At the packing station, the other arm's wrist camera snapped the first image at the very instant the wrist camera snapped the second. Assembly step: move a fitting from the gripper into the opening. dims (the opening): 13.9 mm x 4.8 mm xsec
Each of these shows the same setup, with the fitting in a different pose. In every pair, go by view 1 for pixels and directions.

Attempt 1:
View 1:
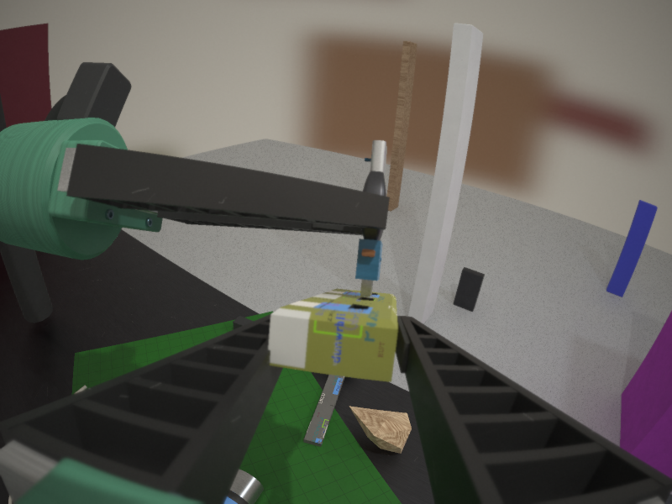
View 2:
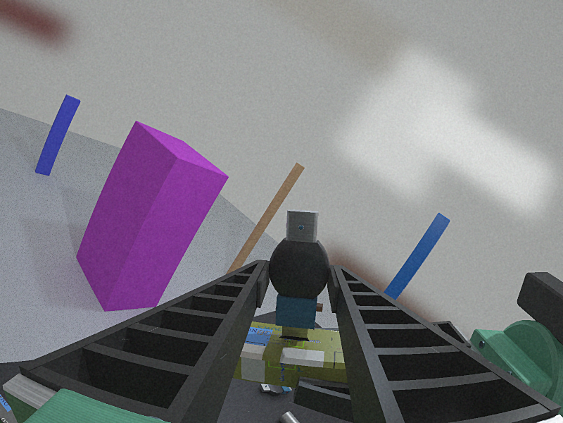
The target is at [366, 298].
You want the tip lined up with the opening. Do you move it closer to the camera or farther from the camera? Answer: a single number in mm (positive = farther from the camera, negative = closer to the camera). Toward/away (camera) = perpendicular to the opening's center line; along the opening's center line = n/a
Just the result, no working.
0.0
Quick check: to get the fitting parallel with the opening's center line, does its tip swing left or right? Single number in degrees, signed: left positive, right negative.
0
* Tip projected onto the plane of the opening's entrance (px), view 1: [365, 298]

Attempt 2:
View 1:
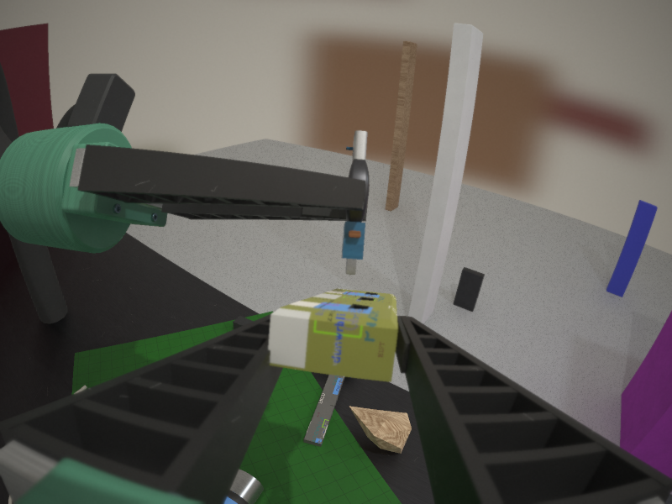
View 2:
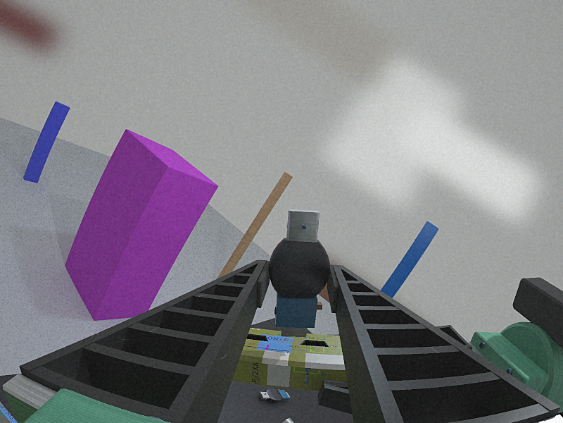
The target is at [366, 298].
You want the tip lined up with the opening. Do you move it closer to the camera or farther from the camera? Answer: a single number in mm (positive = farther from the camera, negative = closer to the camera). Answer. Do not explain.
-12.0
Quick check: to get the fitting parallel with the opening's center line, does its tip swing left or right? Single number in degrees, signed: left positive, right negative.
+1
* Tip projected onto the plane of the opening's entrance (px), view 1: [348, 294]
